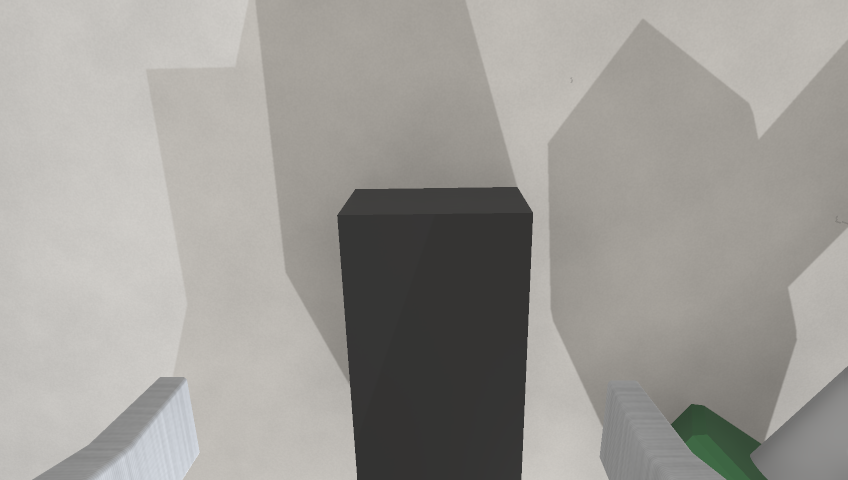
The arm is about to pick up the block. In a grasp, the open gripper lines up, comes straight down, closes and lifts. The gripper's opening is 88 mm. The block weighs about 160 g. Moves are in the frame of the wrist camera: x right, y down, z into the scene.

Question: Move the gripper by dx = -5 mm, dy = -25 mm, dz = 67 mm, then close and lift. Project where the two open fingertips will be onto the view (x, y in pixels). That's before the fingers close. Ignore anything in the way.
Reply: [263, 278] and [521, 278]

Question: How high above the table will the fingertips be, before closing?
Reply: 12 mm

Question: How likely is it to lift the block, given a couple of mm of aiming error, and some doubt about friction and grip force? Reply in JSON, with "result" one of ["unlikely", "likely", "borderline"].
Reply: {"result": "borderline"}
